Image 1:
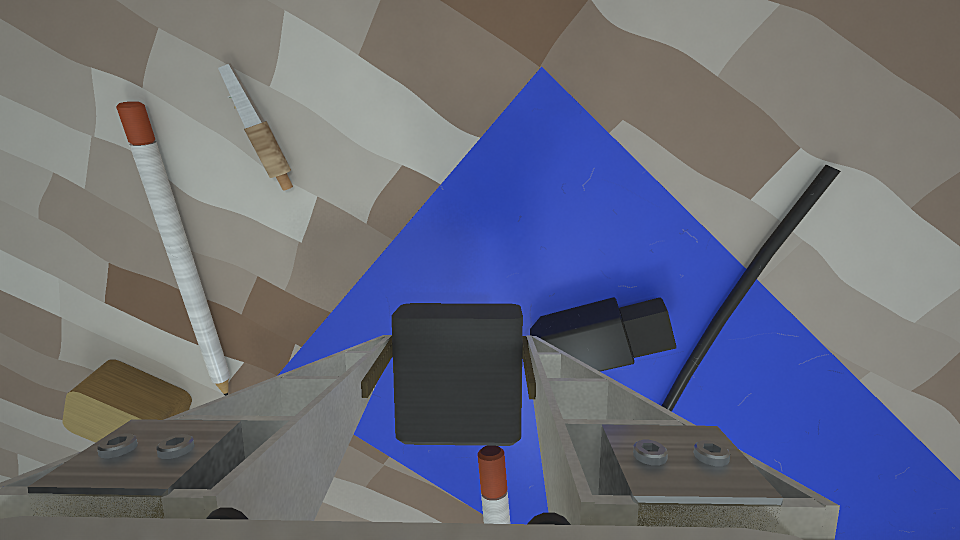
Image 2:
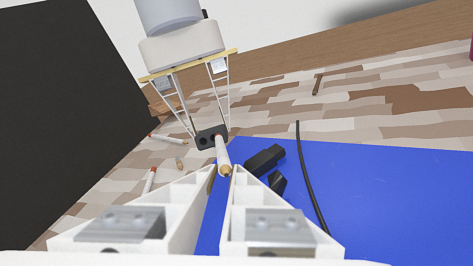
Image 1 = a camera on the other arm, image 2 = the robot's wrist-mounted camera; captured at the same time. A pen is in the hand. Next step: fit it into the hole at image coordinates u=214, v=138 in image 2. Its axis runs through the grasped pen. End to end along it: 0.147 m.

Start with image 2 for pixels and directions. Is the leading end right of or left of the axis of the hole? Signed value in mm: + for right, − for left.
+5.4

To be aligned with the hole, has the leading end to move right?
No

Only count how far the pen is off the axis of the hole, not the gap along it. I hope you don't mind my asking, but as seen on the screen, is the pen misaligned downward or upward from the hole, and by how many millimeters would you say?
Upward, 2.4 mm

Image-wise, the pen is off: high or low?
High

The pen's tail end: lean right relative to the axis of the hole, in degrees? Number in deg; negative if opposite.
+4

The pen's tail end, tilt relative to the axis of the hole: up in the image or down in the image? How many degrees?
Up, 2°
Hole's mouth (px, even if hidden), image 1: (472, 434)
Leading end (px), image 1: (490, 450)
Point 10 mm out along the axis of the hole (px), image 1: (472, 462)
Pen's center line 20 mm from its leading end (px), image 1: (495, 506)
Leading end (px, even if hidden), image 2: (218, 136)
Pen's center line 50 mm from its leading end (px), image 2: (220, 144)
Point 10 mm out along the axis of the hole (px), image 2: (213, 139)
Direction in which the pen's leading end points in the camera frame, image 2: [-0.12, -0.13, 0.98]
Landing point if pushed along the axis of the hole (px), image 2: (218, 136)
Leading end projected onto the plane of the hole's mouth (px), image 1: (490, 435)

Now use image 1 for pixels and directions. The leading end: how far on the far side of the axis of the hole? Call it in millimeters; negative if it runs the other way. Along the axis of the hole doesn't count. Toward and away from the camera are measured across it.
-0.9
